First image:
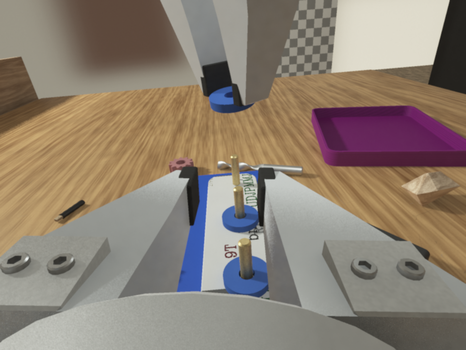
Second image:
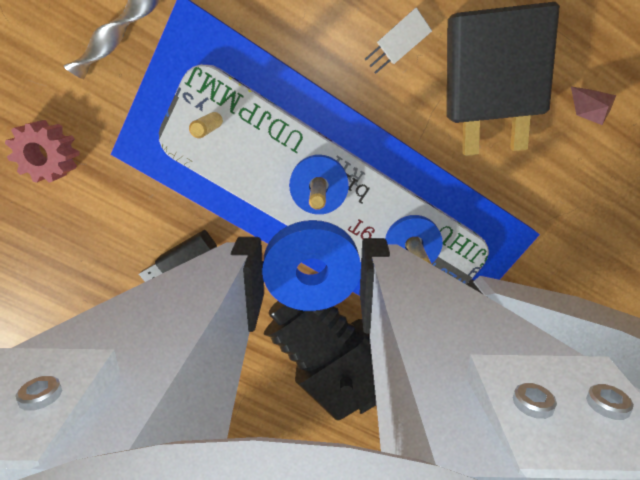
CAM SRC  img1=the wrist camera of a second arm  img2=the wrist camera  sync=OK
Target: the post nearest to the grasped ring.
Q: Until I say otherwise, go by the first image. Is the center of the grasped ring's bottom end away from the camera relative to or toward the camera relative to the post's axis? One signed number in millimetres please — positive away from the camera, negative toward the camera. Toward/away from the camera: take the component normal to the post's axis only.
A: +1

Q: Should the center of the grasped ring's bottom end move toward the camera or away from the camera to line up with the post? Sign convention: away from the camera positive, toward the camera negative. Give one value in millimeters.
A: -1
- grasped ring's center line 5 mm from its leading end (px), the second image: [312, 271]
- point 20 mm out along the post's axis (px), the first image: [236, 161]
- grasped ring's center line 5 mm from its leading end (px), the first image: [231, 94]

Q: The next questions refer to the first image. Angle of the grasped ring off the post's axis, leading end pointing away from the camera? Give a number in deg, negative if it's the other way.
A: +9

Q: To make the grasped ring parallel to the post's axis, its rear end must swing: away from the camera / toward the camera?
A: away
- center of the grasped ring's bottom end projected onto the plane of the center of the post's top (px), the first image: [239, 187]

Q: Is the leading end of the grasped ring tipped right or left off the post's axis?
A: right
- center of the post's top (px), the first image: [238, 187]
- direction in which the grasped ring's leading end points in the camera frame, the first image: [0.13, 0.78, 0.61]

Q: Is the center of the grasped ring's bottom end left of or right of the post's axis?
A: right
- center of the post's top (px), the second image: [317, 202]
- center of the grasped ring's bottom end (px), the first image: [233, 103]
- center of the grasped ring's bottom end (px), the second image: [311, 261]
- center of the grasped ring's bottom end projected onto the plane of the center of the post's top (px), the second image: [317, 200]

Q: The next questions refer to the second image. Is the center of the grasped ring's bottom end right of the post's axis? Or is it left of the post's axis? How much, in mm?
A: 0 mm

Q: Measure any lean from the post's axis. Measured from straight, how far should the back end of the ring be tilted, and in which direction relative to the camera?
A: 8°, toward the camera

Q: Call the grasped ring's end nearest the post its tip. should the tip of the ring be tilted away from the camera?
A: yes
